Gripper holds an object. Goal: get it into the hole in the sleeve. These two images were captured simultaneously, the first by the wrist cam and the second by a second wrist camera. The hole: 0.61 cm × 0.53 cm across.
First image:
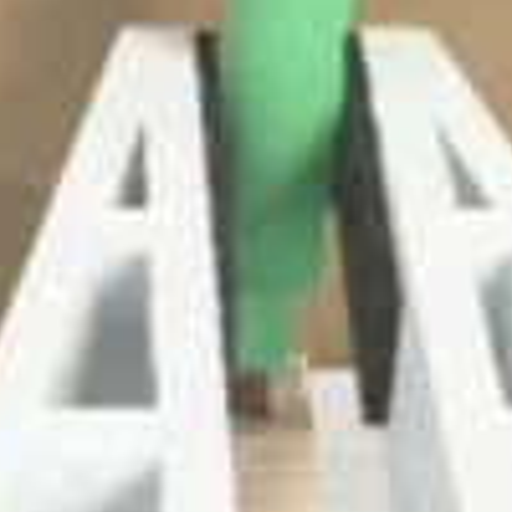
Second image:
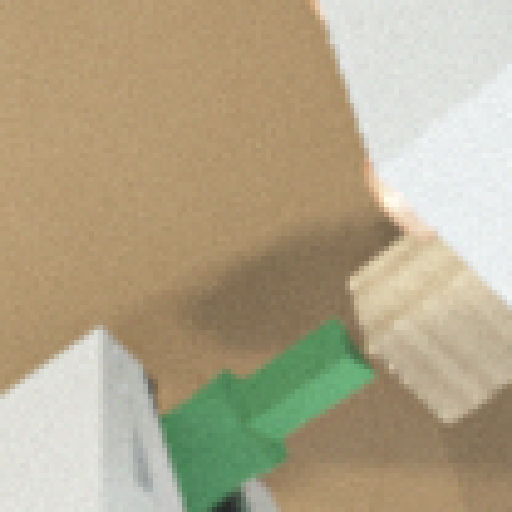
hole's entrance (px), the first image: [243, 394]
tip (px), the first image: [261, 354]
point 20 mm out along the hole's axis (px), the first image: [239, 180]
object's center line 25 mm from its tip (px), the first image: [282, 72]
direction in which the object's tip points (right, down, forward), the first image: [-0.01, 0.79, 0.61]
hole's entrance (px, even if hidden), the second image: [397, 353]
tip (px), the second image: [354, 349]
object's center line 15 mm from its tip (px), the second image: [184, 461]
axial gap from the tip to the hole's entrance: 2 mm
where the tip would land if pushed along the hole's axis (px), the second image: [381, 329]
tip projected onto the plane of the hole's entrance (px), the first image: [262, 378]
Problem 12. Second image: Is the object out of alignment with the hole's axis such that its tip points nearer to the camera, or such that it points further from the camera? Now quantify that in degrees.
further, 1°
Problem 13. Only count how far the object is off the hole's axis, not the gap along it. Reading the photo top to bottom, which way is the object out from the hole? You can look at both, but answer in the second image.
Toward the top
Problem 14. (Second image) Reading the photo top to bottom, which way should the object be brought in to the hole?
Toward the bottom
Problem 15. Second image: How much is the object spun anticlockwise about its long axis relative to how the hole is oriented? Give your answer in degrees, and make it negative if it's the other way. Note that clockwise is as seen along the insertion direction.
0
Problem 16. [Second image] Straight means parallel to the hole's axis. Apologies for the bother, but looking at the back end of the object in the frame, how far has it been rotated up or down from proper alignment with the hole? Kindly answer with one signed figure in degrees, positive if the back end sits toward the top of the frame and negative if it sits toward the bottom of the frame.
+3°
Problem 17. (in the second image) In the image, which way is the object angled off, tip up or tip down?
Tip down
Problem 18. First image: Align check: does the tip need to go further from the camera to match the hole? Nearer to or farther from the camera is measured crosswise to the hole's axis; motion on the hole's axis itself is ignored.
no
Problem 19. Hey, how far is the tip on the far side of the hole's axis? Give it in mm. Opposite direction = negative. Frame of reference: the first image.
2
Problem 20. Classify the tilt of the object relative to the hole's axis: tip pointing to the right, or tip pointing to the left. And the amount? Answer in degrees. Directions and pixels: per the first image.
left, 4°
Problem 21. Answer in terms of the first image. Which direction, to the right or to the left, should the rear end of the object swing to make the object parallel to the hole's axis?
left
